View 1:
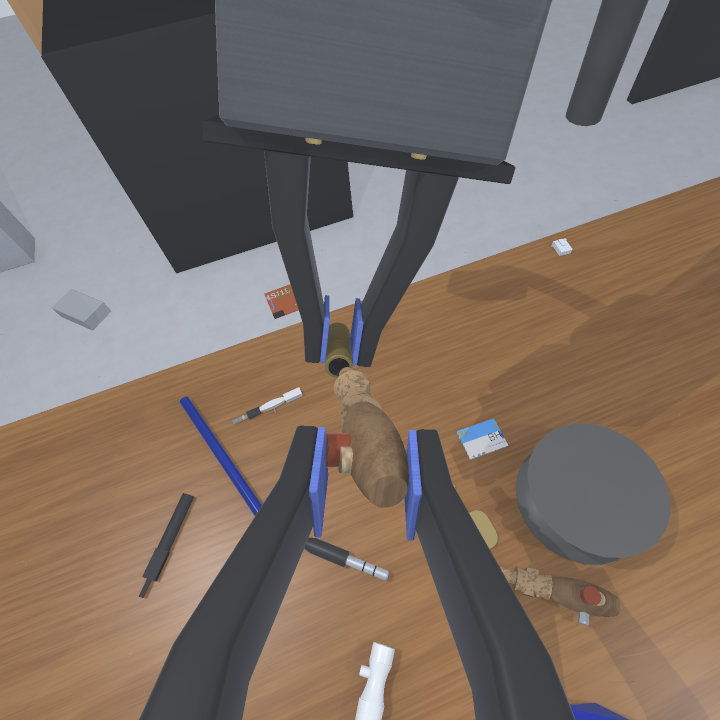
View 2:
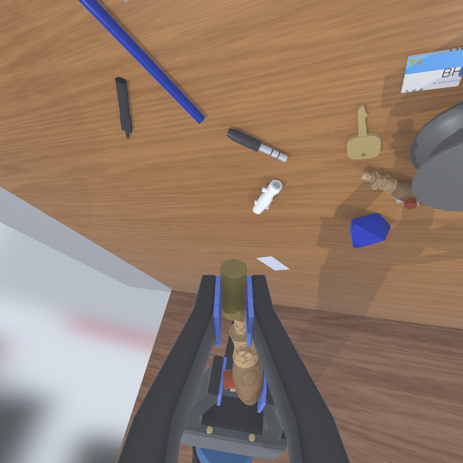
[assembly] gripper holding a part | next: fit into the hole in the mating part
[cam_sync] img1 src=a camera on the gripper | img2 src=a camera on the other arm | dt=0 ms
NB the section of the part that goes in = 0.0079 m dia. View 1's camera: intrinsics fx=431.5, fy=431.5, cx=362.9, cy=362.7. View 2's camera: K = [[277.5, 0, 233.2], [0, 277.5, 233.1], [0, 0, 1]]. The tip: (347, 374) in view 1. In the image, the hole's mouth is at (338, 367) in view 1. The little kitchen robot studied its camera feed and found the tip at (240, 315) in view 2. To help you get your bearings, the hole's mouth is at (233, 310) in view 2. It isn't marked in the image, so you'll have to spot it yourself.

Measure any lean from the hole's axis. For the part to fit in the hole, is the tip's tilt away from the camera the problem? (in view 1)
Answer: Yes
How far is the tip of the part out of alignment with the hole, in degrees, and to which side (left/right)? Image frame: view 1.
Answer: 7 degrees, left
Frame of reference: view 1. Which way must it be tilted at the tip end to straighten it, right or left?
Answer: right
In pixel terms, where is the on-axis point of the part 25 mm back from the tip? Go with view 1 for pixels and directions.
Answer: (358, 404)
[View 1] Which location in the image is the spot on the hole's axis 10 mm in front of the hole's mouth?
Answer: (339, 380)
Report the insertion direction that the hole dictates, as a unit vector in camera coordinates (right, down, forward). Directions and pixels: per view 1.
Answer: [-0.07, -0.54, 0.84]
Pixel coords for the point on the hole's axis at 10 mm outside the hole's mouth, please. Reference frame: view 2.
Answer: (233, 322)
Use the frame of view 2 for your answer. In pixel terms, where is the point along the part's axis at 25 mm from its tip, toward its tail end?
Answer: (244, 347)
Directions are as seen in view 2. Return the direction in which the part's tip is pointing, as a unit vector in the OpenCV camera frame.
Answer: [-0.09, -0.87, -0.49]
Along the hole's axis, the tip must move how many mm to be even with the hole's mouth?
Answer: 4.6 mm
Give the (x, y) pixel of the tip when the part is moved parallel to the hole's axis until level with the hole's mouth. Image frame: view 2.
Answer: (241, 309)
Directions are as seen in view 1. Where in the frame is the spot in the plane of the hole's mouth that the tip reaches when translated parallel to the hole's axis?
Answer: (347, 368)
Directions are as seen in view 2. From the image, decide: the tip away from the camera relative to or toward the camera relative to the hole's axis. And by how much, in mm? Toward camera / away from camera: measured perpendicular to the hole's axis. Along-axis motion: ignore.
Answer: 0.6 mm away
